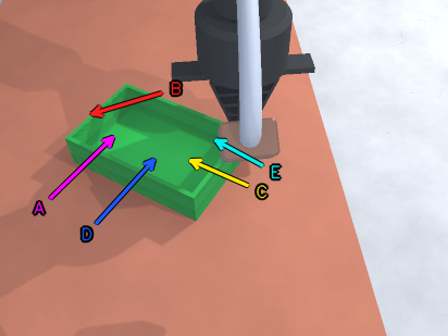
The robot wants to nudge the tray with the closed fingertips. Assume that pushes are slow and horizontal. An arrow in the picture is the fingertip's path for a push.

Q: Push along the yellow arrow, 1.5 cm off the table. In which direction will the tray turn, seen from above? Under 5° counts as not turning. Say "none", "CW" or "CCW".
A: none
